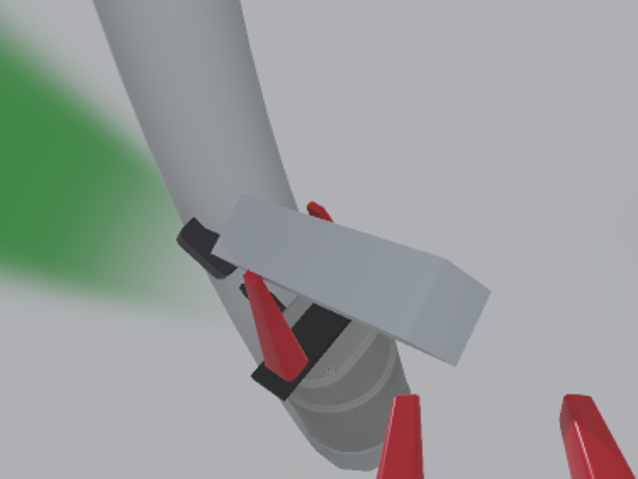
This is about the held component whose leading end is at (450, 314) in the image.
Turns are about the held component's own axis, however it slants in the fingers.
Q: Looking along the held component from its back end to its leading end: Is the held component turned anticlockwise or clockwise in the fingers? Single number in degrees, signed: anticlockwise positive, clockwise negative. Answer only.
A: -19.8
